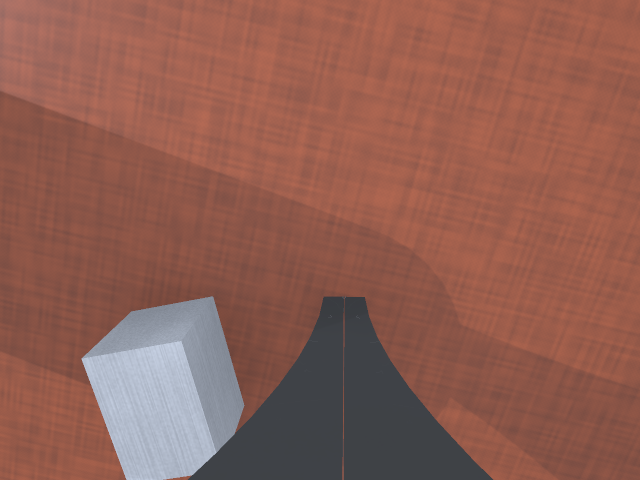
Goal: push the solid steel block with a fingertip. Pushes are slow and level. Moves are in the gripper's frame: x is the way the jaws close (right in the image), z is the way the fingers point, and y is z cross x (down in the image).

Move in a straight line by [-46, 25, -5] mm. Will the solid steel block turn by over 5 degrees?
Yes
